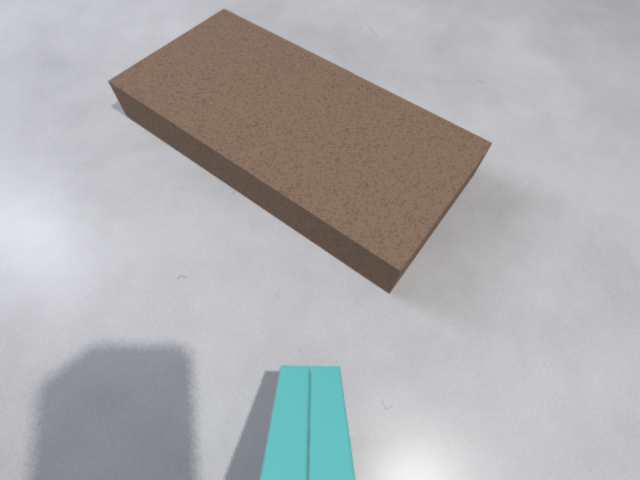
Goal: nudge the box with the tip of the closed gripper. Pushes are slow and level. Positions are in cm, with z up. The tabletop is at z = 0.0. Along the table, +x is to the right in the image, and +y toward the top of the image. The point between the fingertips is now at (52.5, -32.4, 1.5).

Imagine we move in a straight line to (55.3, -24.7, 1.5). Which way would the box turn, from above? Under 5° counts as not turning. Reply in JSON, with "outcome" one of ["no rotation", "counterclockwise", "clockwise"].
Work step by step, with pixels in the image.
The push goes from (309, 387) to (381, 185).
In the image, it goes mostly up.
The center of mass is at (293, 128). Projected to the push's height, it's at (293, 120).
The push's line passes right of the center of mass.
Pushing up, right of the center of mass, turns it counterclockwise.
Answer: {"outcome": "counterclockwise"}
